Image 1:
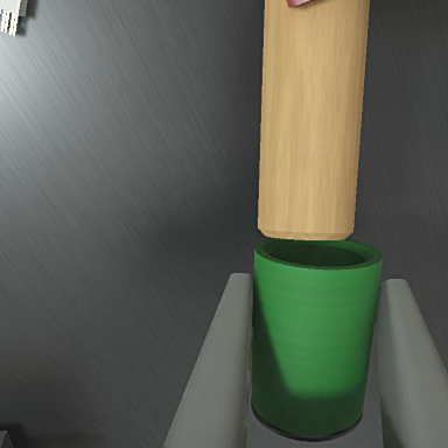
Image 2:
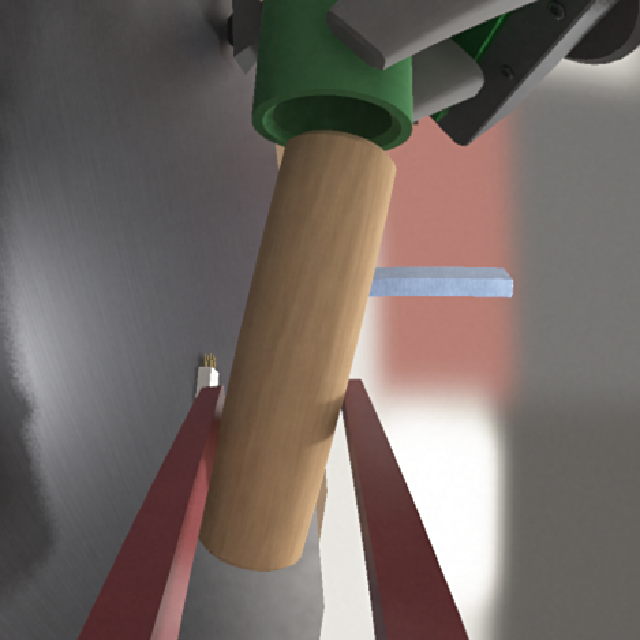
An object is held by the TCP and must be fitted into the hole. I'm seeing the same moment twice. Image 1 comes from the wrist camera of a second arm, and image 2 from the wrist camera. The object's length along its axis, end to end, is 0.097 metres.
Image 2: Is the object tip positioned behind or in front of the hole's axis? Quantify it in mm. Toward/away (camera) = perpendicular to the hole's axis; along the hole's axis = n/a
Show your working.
Image 2: tip at (342, 151), hole at (331, 127)
Image 1: tip at (304, 236), hole at (317, 249)
Let g be the gap along the axis, d the offset away from image 2's camera, and s the offset to the right in image 2
s ≈ 2.6 mm
In image 2 it looks 5.8 mm out along the axis: 0.9 g + 0.43 d - 0.01 s = 5.8
In image 1 it looks -3.8 mm across the axis (right is positive): -0.99 d + 0.16 s = -3.8
Solving: g = 4.4 mm, d = 4.3 mm
Answer: 4.3 mm behind
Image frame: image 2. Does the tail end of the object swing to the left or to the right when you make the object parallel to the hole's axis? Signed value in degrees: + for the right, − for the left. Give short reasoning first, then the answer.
Tip at (342, 151)
50 mm back along its center line: (293, 360)
If it were straight, that would be at (329, 365)
The difference has a component of 36.5 px to the left
At about 4.49 px/mm, that's 36.5 / 4.49 = 8.1 mm
Its tail end leans asin(8.1 / 50) = 9° that way, so its tip points to the right
Answer: 9
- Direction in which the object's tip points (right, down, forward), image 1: [-0.04, 0.98, 0.18]
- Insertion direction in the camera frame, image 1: [-0.04, 0.94, 0.34]
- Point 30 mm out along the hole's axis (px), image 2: (325, 253)
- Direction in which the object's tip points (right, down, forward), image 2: [0.23, -0.96, -0.15]
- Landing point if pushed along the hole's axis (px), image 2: (342, 135)
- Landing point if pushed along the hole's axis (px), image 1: (303, 252)
